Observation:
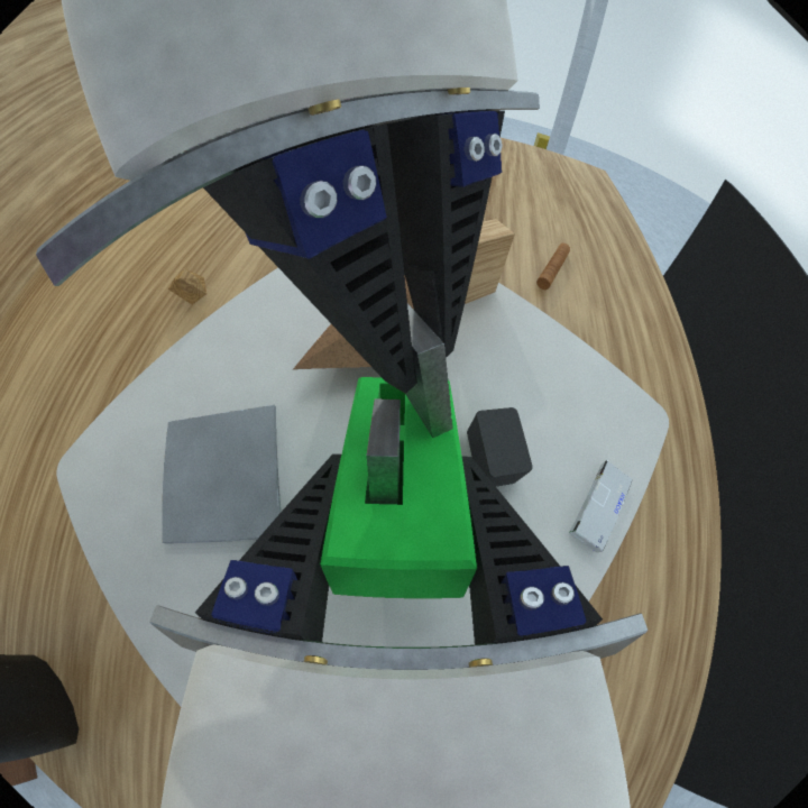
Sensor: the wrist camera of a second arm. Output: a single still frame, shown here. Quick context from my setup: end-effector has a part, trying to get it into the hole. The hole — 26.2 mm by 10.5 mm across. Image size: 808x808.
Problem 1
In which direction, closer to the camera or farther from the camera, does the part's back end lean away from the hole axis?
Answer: Closer
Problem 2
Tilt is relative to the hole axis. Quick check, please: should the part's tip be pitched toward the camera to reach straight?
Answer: Yes
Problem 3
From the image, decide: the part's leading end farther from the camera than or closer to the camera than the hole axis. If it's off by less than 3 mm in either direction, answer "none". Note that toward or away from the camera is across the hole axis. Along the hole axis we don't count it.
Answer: Closer
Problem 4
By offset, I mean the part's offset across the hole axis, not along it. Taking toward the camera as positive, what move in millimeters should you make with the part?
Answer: -8 mm
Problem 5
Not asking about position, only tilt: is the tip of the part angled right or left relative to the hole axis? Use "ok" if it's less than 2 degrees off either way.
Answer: Right
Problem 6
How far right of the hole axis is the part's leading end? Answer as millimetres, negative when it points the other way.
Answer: +14
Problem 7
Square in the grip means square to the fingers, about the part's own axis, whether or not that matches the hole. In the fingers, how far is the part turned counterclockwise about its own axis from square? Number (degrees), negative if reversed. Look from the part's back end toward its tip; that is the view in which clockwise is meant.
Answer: -23
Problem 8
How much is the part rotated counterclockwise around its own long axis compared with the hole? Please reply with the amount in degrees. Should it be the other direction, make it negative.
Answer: +23
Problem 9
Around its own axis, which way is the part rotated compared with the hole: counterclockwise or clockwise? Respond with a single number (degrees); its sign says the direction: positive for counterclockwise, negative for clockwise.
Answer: +23
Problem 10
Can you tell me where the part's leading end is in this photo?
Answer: (427, 410)
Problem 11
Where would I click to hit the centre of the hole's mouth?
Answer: (391, 402)
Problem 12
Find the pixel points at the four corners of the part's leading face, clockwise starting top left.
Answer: (405, 394), (423, 386), (452, 429), (432, 438)
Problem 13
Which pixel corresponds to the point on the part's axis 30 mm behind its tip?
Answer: (416, 346)
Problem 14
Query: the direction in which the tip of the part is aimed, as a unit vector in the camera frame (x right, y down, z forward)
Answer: [0.17, 0.64, 0.75]
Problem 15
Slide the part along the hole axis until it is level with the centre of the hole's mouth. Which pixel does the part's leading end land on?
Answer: (427, 416)
